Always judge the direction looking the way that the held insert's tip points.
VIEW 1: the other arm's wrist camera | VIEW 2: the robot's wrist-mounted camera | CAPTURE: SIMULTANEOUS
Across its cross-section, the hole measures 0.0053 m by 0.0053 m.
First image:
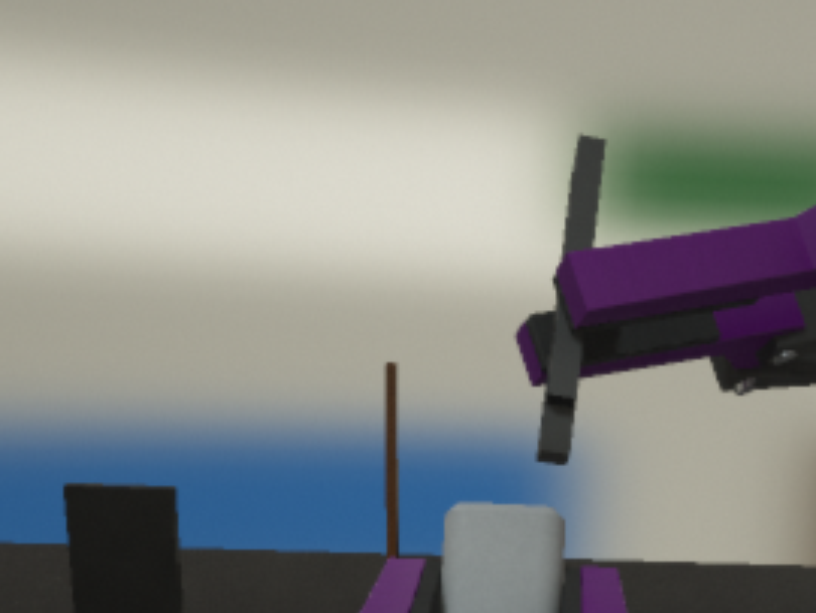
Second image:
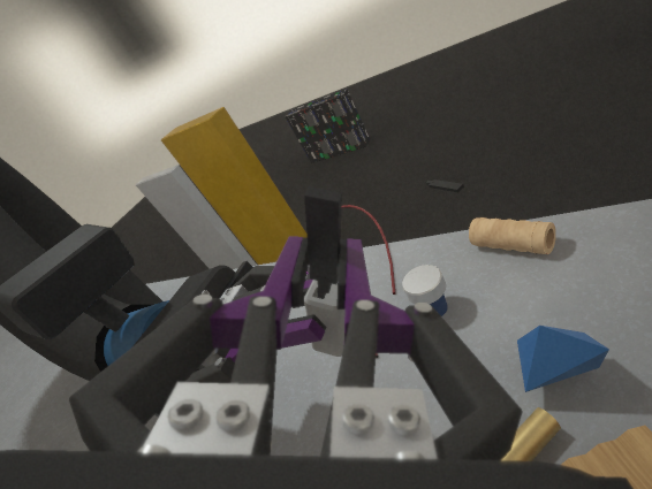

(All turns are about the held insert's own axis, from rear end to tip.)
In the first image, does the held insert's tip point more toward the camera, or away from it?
toward
